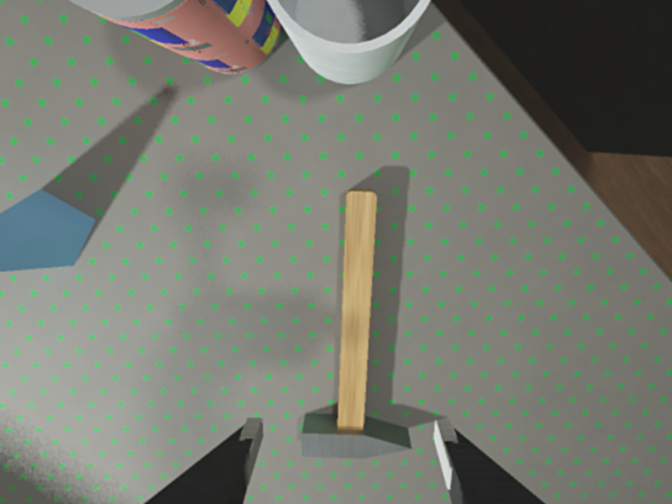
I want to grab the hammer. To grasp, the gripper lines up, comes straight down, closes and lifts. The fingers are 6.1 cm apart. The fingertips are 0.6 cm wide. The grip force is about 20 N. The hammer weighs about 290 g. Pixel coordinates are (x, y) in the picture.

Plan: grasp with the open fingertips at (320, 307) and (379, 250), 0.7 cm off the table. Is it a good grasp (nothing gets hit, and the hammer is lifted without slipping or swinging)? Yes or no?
No
